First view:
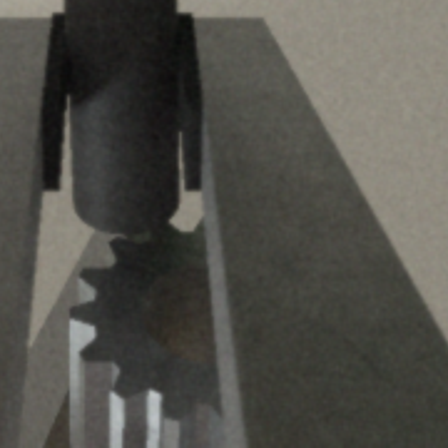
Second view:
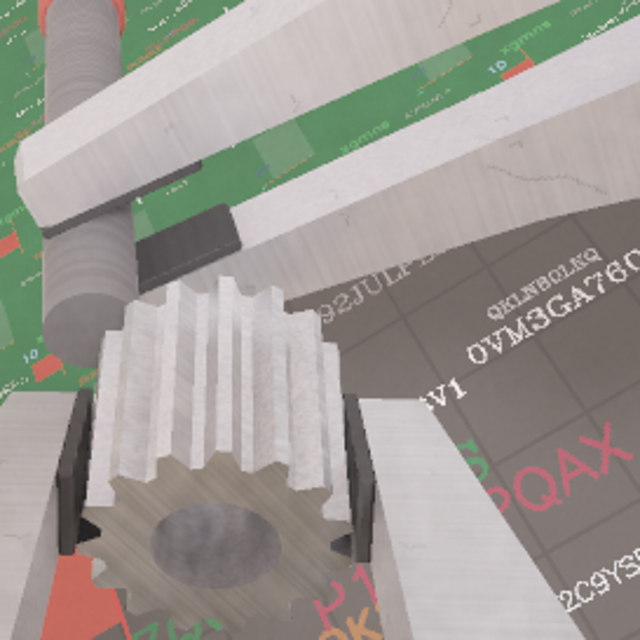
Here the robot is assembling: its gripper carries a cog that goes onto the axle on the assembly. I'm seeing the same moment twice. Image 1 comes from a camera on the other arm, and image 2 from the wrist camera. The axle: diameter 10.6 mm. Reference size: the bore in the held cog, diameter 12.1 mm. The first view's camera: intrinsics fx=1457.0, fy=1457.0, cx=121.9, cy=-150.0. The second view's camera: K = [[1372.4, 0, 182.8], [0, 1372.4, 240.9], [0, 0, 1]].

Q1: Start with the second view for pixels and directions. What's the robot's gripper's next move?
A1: Tilt the cog's tail end 6° right, pivoting on its leading end. Move the cog 13.0 mm left and 3.1 mm towards the camera. Then slide it straight on.
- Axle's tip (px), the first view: (126,200)
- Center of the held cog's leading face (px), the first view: (206,311)
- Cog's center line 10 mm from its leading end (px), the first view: (202,386)
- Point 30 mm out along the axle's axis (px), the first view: (133,431)
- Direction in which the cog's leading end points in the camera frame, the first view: [0.01, -0.88, -0.48]
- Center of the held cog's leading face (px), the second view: (218,369)
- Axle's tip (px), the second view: (91,331)
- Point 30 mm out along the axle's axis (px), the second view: (98,553)
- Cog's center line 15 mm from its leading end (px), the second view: (216,476)
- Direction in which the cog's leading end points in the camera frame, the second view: [0.03, -0.61, 0.79]
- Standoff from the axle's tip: 4.4 mm
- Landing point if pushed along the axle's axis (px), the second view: (214,342)
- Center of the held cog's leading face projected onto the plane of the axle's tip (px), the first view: (206,273)
